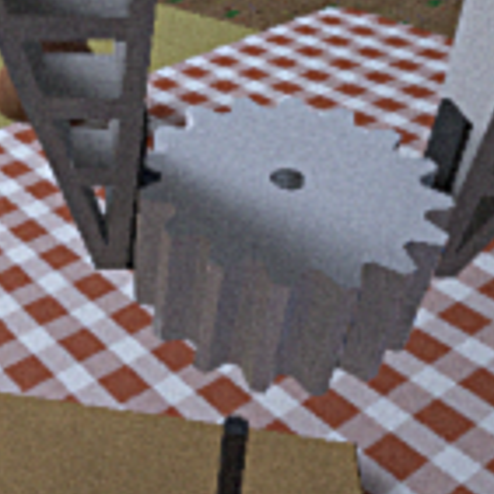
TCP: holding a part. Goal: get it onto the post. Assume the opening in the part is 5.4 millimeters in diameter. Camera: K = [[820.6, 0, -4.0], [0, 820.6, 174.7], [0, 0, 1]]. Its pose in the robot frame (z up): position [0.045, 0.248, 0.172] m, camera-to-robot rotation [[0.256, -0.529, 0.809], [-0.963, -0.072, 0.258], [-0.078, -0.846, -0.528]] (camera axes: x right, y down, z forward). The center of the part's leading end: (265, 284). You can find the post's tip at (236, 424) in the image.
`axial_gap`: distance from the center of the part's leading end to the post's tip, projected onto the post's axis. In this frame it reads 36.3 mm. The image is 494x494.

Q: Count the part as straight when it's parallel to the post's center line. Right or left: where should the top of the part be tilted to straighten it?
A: left
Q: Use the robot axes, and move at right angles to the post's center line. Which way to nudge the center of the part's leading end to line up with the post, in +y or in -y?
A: +y
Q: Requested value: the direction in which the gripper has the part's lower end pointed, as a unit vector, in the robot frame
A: [0.11, 0.05, -0.99]
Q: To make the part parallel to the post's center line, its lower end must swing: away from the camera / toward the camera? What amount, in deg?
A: Toward, 6°
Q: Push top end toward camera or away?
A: away
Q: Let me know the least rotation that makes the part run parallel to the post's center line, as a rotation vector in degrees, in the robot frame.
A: [-3, 6, 0]
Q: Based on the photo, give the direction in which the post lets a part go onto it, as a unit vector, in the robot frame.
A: [0.00, 0.00, -1.00]
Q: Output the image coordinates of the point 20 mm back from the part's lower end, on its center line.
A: (284, 195)
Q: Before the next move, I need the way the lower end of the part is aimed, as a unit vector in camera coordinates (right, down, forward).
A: [0.06, 0.78, 0.63]
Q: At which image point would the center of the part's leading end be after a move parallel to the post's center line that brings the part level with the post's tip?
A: (248, 428)
